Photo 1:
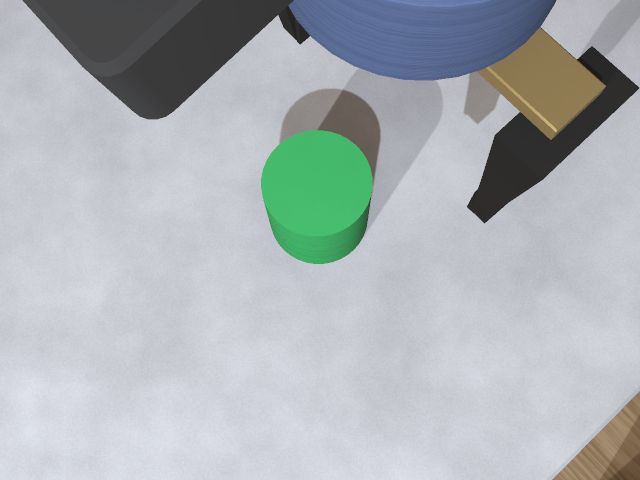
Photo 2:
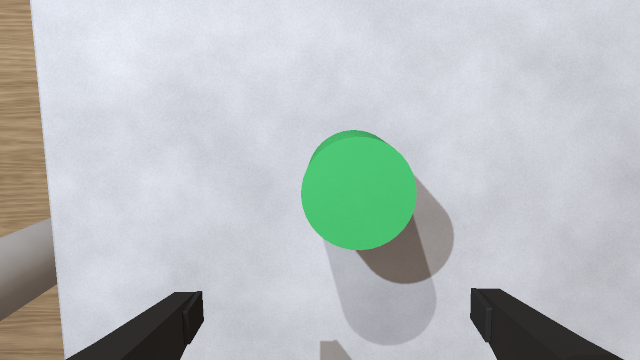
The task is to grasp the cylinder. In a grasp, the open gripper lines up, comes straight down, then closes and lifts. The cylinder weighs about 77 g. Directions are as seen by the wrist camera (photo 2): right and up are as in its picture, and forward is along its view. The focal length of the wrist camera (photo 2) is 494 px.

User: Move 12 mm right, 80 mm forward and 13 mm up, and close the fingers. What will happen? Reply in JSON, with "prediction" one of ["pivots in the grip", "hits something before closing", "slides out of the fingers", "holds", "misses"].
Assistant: {"prediction": "slides out of the fingers"}

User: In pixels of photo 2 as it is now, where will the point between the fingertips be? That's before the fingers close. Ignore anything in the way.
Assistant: (354, 237)

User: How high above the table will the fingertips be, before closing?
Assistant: 9 mm

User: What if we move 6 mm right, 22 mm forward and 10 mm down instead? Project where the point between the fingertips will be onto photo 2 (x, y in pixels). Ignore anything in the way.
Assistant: (348, 315)

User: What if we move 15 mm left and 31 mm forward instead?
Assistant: (296, 284)
